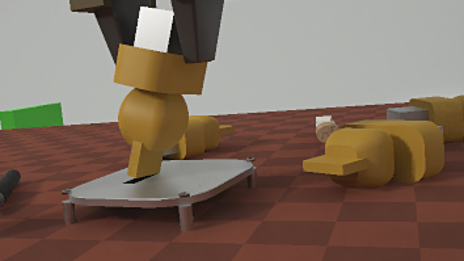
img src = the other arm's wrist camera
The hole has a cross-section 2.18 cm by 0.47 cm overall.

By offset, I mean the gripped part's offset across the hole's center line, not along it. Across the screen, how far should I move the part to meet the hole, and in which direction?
1.0 mm to the left
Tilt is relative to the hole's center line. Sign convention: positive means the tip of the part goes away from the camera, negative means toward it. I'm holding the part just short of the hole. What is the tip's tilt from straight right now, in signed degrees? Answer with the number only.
3
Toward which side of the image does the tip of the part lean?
Left
